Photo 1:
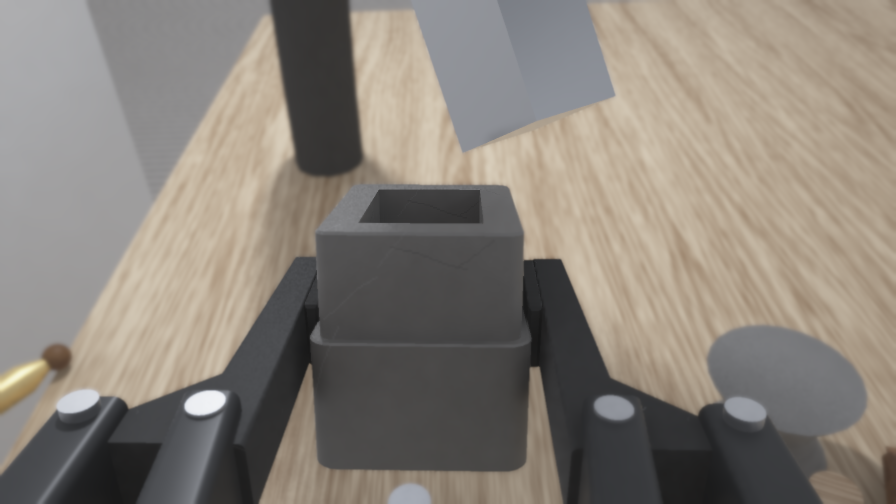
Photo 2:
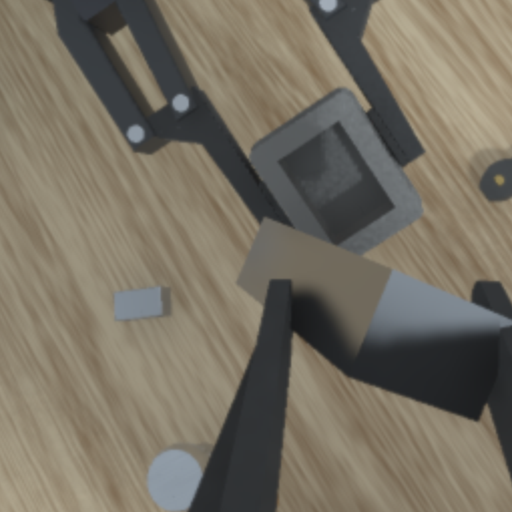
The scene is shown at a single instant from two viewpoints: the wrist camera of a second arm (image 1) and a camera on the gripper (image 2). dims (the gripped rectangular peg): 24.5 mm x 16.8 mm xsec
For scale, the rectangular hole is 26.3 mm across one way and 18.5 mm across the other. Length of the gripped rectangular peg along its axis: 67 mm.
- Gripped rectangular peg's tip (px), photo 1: (534, 126)
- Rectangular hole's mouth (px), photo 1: (425, 204)
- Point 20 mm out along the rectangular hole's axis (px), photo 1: (424, 80)
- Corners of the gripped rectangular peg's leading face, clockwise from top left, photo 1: (462, 153), (536, 121), (616, 96), (533, 130)
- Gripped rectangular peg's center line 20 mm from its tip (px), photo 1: (498, 15)
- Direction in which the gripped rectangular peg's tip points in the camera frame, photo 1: [0.32, 0.94, 0.08]
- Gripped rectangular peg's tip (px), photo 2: (295, 268)
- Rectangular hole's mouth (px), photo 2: (336, 184)
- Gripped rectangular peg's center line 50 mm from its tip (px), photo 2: (388, 320)
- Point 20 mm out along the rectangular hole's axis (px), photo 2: (337, 195)
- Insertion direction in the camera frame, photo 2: [0.00, -0.15, 0.99]
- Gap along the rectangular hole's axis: 11.8 mm
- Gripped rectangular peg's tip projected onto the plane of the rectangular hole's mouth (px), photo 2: (298, 257)
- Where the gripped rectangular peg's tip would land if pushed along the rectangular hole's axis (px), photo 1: (532, 193)
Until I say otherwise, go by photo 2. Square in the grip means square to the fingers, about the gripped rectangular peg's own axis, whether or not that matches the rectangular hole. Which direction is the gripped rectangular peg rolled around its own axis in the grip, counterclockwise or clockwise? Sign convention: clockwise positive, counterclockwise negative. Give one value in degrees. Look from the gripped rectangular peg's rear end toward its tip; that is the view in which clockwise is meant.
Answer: 24
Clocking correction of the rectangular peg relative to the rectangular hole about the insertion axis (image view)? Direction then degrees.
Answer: CW 31 deg
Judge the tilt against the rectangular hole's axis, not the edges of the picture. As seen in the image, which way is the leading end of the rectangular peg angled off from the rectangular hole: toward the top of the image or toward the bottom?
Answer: bottom
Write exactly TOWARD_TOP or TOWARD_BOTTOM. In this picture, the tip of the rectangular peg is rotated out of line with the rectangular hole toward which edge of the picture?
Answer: TOWARD_BOTTOM
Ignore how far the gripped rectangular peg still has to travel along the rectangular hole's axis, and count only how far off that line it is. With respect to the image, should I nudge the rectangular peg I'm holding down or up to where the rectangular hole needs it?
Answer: up
